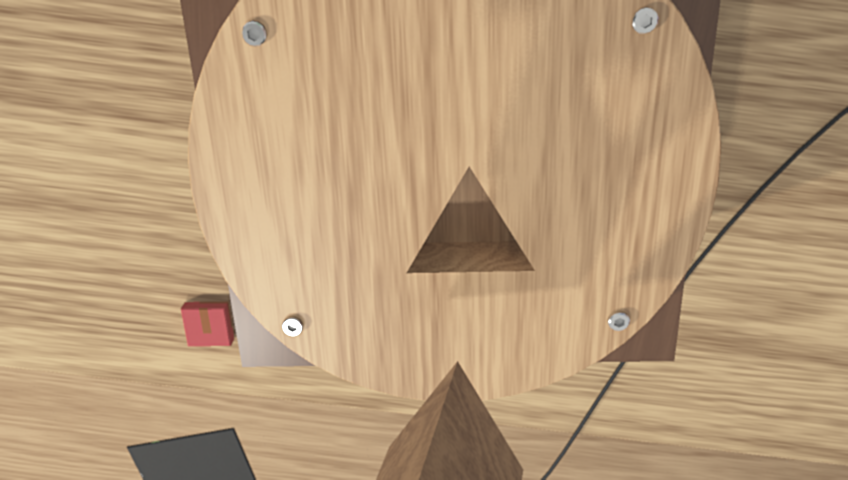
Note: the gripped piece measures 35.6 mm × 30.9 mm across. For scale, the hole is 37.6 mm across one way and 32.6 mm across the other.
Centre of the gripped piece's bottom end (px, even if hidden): [456, 424]
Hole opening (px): [469, 238]
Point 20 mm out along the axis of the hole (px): [472, 270]
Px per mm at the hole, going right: 3.5
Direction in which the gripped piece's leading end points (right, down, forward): [0.23, -0.43, 0.87]
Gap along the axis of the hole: 40 mm
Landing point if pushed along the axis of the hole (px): [455, 339]
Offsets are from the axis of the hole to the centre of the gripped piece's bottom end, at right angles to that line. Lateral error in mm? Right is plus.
-5 mm
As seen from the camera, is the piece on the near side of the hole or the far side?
far
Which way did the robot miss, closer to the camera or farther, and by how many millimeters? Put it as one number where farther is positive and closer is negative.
+34 mm
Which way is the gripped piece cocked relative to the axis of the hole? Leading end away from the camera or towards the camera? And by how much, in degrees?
1° towards
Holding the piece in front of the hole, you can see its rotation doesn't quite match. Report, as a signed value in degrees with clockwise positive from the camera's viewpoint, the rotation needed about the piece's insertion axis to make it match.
-2 degrees
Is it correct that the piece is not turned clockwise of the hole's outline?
No
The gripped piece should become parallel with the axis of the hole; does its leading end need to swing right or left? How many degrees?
12° left
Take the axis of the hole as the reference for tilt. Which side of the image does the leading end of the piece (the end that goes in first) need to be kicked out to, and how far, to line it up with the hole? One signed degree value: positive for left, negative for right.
12°
